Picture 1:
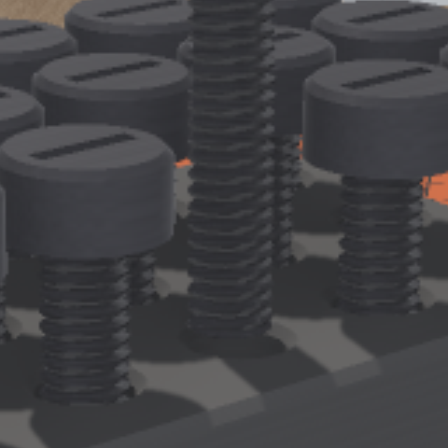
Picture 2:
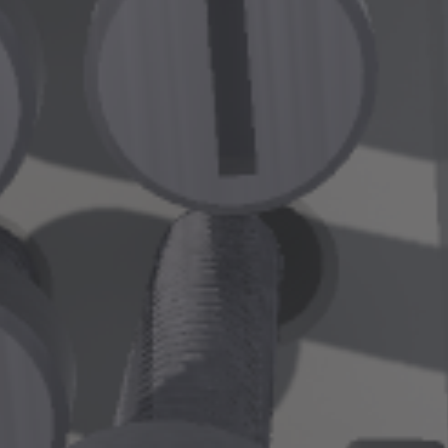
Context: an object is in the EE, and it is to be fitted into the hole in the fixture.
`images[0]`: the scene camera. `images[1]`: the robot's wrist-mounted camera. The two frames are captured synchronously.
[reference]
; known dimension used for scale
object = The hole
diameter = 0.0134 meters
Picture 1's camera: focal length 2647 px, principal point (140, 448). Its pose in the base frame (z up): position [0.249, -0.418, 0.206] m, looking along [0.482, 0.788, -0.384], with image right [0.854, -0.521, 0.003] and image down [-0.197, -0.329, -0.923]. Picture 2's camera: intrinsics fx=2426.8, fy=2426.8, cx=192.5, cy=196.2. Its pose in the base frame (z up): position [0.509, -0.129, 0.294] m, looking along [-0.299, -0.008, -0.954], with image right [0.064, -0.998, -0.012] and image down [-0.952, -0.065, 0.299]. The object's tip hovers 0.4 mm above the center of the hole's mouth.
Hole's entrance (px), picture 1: (238, 338)
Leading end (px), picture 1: (230, 327)
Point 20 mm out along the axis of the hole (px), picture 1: (240, 196)
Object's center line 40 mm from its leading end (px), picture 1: (231, 36)
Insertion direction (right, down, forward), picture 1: [0.00, 0.92, 0.38]
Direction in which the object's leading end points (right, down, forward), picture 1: [0.01, 0.94, 0.34]
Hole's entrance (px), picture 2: (251, 269)
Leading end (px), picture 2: (219, 262)
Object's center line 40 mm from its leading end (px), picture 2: (193, 420)
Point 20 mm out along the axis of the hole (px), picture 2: (254, 347)
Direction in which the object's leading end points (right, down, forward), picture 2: [0.06, -0.28, 0.96]
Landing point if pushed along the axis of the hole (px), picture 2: (219, 260)
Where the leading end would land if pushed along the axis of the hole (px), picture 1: (230, 330)
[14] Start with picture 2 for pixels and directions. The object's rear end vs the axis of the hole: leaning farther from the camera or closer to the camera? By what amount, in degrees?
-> Closer, 1.3°
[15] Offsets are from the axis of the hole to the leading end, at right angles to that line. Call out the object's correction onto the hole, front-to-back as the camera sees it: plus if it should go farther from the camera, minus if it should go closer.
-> +0.9 mm
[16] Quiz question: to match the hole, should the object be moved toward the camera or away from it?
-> Away from it
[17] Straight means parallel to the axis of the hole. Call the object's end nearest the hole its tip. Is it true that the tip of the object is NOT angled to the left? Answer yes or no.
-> yes
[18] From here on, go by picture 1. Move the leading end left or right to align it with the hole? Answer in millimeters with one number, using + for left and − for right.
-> -1.1
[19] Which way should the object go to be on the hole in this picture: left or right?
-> right
